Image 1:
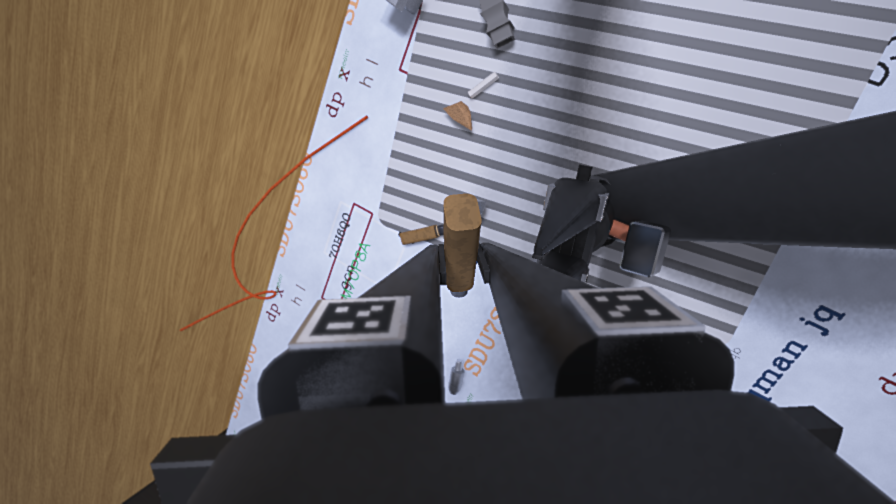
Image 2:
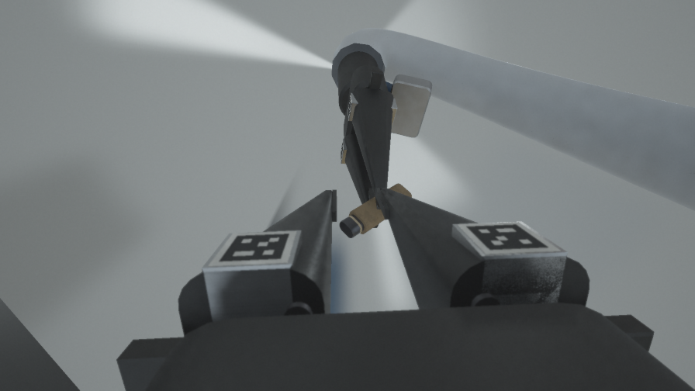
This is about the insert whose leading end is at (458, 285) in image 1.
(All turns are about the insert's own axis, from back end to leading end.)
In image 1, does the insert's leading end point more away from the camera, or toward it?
away
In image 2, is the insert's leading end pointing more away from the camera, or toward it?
toward
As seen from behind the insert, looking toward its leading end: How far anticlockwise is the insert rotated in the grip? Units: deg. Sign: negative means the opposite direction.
5
